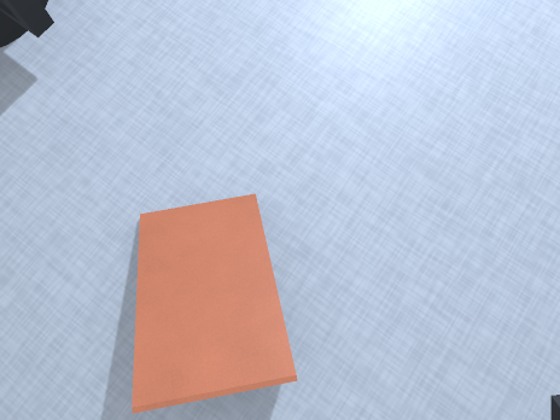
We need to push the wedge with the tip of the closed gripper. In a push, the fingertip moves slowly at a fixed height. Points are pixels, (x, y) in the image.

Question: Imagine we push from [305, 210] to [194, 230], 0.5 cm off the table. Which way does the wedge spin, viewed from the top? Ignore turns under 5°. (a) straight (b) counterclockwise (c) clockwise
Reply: b
